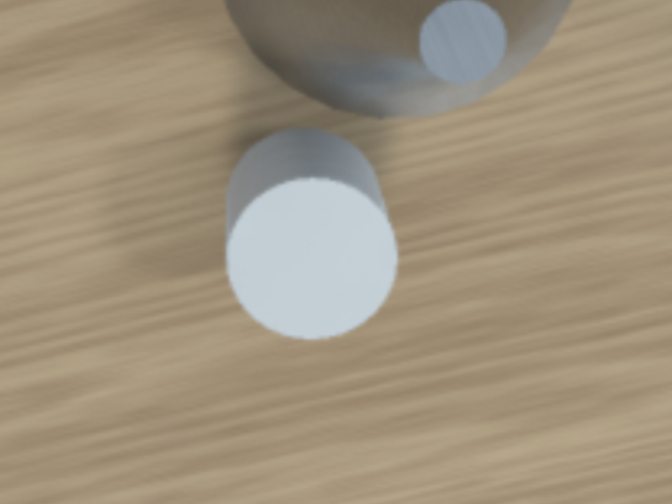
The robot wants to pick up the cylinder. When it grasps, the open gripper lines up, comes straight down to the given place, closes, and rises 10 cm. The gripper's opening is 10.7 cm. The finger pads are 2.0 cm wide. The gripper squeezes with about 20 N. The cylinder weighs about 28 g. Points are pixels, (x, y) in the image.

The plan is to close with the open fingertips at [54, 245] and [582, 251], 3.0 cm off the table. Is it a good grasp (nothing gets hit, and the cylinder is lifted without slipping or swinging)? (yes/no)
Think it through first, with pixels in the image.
Way in: clear.
The fingers overlap it by 0.4 cm from their tips.
Width at the pads: 3.3 cm
Once gripped, the pads press on it head-on.
Weight: about 28 g
Center of mass: [307, 229], 0.1 cm horizontally from the middle of where it's gripped
The pads can hold that.
Answer: yes
